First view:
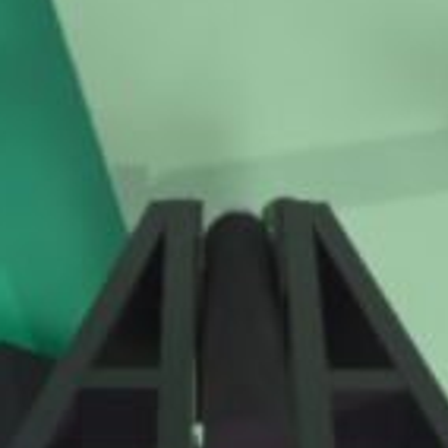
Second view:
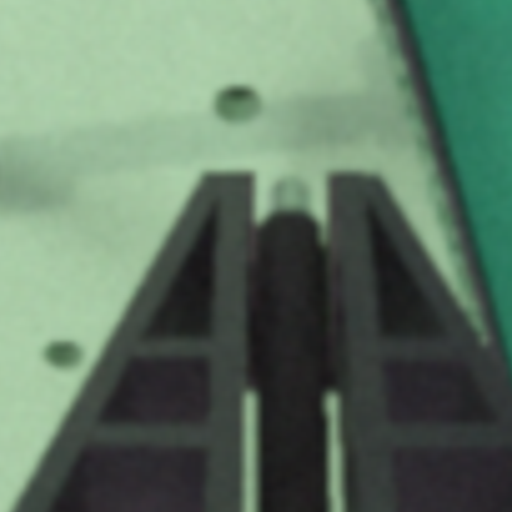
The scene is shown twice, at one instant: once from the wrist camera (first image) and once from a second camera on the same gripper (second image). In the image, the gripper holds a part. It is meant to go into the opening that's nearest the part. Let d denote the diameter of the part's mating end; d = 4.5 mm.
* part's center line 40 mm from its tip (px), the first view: [243, 394]
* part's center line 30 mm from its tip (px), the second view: [292, 420]
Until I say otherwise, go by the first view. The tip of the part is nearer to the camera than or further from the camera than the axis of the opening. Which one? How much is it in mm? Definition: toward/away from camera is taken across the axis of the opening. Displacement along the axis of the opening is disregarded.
nearer, 4 mm
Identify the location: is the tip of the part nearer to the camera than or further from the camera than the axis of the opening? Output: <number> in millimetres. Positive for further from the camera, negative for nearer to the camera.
-4
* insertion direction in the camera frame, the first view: [-0.01, -0.39, 0.92]
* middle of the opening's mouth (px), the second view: [237, 104]
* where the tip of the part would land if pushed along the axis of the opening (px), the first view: [235, 191]
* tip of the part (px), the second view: [289, 188]
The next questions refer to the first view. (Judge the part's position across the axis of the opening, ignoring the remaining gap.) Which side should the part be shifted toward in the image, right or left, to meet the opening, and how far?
Right, 5 mm
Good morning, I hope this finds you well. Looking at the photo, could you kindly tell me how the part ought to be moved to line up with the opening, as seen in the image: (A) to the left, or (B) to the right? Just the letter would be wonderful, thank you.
B
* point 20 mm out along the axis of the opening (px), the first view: [292, 291]
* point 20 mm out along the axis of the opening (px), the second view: [235, 241]
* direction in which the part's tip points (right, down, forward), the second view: [-0.01, -0.71, 0.70]
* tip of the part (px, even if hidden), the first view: [236, 221]
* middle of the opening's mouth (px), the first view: [284, 219]
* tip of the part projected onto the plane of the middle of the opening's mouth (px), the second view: [288, 127]
